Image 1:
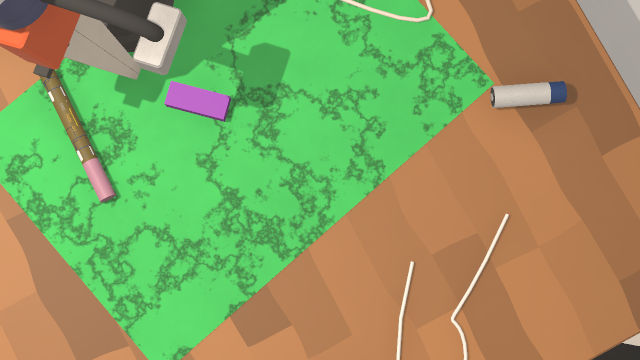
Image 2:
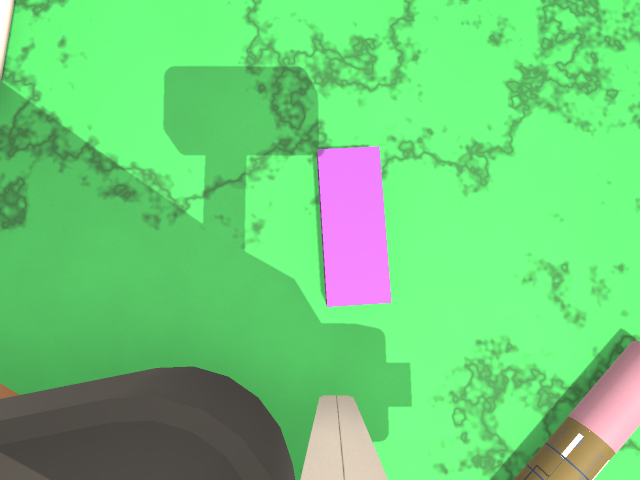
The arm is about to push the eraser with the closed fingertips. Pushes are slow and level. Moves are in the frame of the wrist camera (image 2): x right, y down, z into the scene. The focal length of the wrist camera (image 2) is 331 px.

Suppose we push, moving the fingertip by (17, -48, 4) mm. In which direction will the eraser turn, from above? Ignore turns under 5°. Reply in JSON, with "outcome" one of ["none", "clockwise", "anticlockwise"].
{"outcome": "anticlockwise"}

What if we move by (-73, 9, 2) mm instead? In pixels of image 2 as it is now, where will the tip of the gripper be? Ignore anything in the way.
(141, 422)

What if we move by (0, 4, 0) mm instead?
(335, 413)

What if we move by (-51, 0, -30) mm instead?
(160, 454)

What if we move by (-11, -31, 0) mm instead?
(306, 319)
